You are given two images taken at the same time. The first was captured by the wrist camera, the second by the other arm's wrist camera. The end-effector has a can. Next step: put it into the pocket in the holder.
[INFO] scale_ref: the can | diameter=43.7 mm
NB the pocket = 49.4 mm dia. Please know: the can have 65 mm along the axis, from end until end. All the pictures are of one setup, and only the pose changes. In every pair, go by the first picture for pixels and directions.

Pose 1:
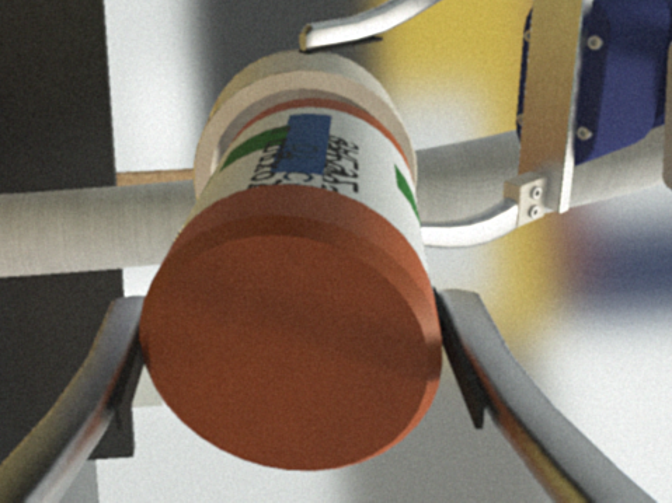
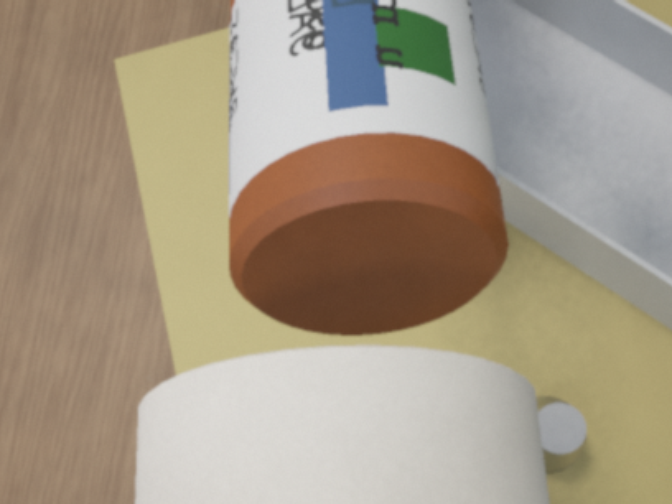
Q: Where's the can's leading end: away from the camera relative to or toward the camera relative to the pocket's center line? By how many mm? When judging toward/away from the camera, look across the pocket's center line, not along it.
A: toward, 6.2 mm
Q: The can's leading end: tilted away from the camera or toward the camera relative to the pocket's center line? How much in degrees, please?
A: 0 deg
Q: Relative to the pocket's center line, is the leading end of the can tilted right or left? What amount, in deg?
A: right, 5 deg

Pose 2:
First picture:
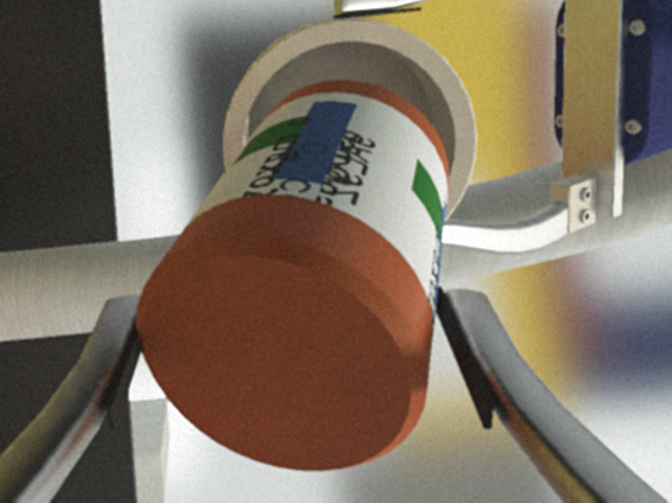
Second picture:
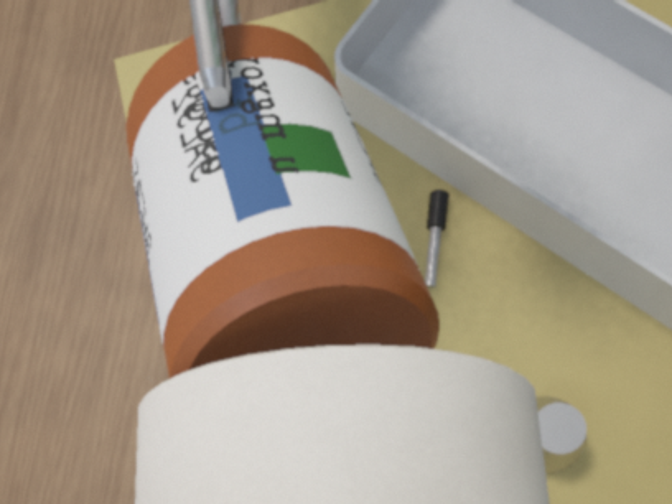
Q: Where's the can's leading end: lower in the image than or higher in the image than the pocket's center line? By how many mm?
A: lower, 3.4 mm
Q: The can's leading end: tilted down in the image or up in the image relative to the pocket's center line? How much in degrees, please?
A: up, 14 deg
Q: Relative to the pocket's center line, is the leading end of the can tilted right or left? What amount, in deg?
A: right, 14 deg

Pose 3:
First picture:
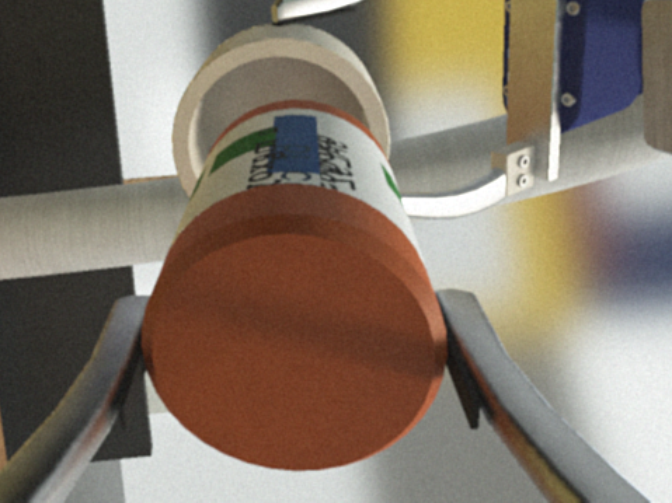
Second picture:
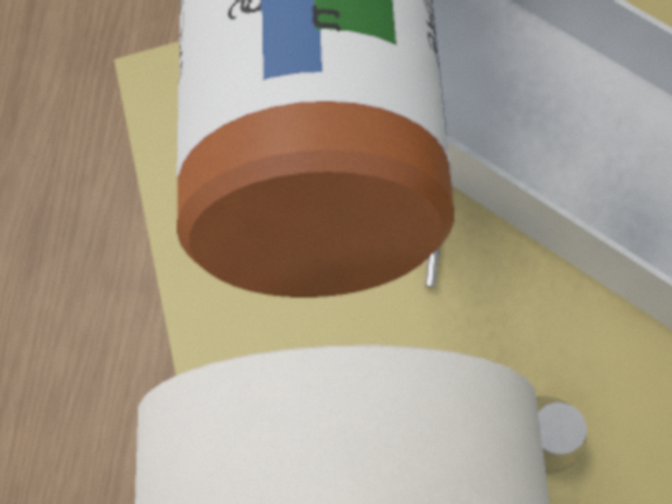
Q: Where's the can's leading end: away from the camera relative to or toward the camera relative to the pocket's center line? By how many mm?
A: away, 1.1 mm
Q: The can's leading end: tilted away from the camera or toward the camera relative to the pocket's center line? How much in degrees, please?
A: 0 deg
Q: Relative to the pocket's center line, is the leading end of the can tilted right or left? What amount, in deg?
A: 0 deg

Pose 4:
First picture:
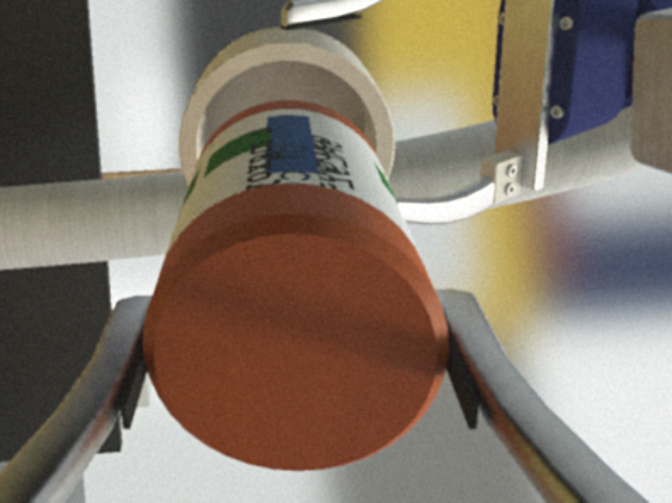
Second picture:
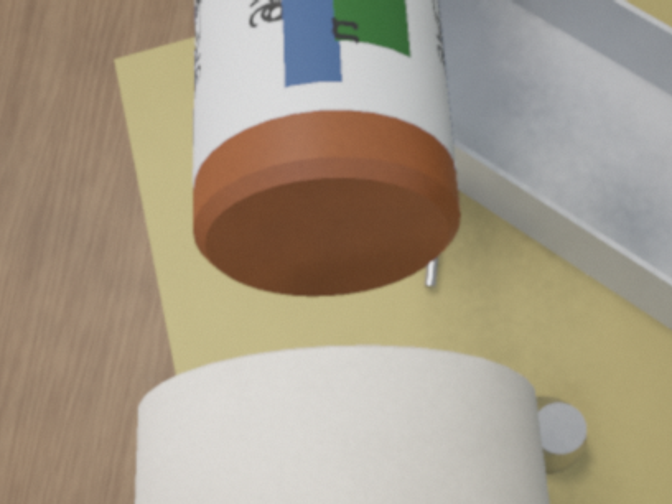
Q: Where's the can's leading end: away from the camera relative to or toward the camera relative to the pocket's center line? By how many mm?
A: 0.0 mm
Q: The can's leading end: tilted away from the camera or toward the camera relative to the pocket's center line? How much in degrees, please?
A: 0 deg
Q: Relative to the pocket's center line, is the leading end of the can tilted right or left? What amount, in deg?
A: 0 deg

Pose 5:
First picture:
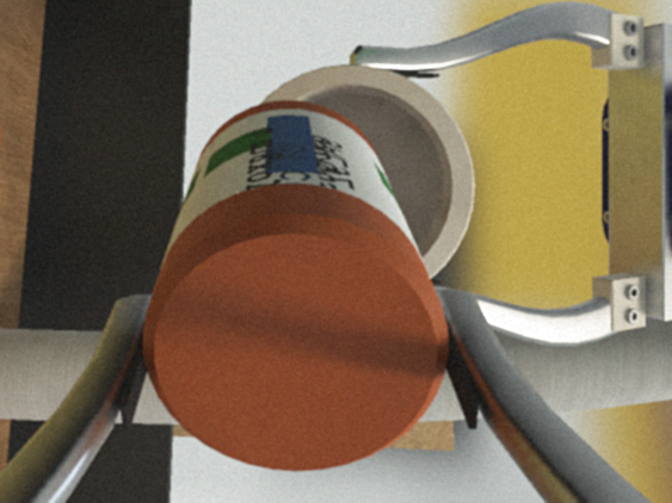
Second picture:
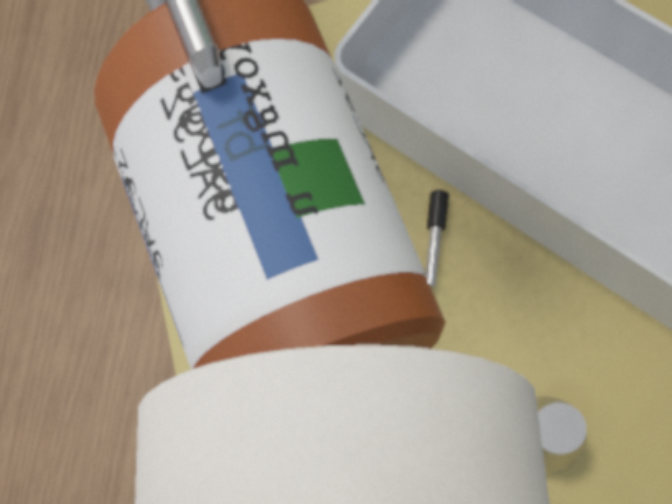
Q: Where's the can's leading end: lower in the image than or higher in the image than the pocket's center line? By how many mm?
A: lower, 0.4 mm
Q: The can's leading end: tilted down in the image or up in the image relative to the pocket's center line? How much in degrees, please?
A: up, 19 deg
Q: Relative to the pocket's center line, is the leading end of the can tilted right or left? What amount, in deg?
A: left, 8 deg

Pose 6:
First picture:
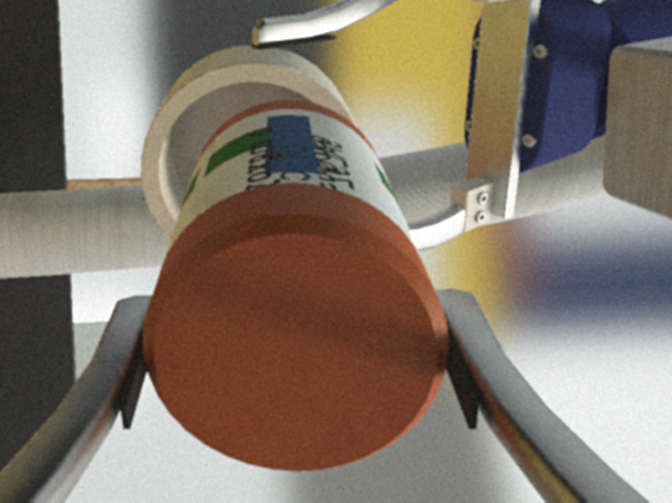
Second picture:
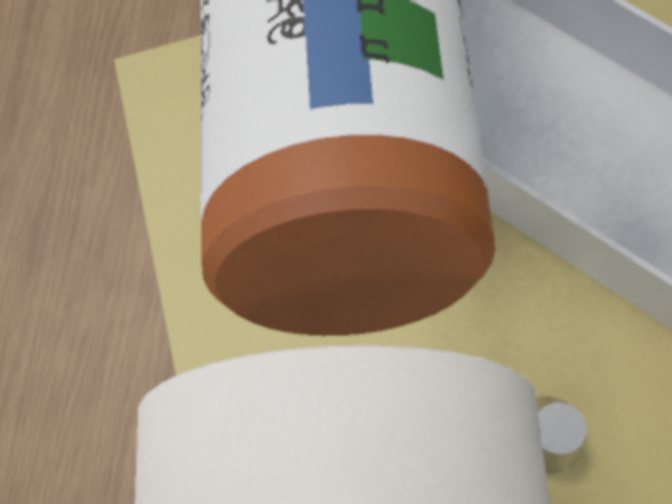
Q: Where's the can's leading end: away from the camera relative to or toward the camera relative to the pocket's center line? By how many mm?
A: toward, 2.5 mm
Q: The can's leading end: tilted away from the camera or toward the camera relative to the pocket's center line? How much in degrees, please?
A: toward, 1 deg
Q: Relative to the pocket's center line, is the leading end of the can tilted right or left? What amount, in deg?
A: right, 2 deg
